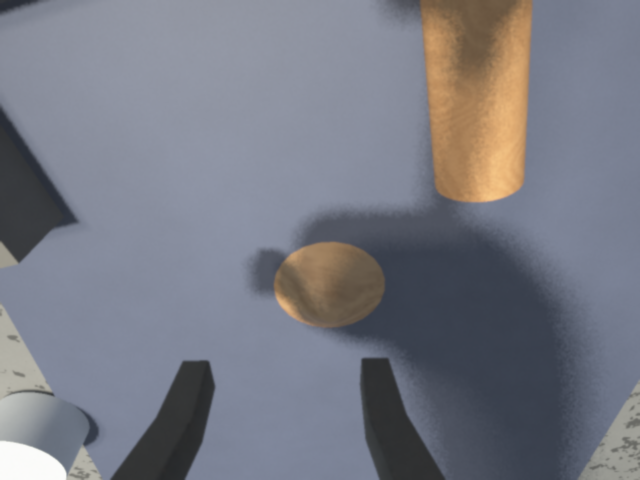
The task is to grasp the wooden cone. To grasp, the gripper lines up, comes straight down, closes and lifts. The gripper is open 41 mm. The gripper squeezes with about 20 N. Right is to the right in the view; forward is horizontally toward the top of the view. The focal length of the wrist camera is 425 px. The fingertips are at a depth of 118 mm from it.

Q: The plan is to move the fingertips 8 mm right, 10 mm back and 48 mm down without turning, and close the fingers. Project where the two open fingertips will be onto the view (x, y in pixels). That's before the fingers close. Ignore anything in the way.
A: [262, 289] and [369, 287]

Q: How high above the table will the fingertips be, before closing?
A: 13 mm

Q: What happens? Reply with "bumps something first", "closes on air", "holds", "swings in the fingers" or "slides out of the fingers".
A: slides out of the fingers

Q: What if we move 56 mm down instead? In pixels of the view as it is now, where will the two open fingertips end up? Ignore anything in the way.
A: [241, 257] and [347, 255]

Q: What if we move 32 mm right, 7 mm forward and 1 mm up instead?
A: [327, 361] and [481, 358]

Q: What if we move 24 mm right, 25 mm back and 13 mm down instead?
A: [302, 392] and [424, 390]

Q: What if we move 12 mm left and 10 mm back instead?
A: [175, 396] and [316, 394]

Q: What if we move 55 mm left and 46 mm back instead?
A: [67, 464] and [188, 462]

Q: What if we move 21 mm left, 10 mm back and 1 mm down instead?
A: [144, 395] and [285, 393]
